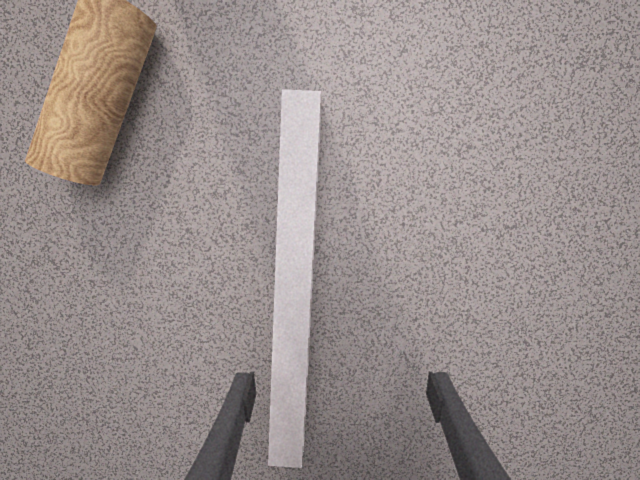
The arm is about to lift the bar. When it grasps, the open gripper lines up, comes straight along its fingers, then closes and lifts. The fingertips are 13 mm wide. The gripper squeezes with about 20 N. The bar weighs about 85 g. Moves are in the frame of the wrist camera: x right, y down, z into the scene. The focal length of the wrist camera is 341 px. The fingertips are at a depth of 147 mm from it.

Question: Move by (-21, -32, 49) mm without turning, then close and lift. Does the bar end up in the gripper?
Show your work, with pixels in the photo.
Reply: Open fingertips: (235, 292) and (363, 291)
Their height above the table: 9 mm
Way in: clear.
The fingers overlap it by 17 mm from their tips.
Width at the pads: 19 mm
Once gripped, the pads press on it head-on.
Weight: about 85 g
Center of mass: (294, 286)
The pads can hold that.
Answer: Yes
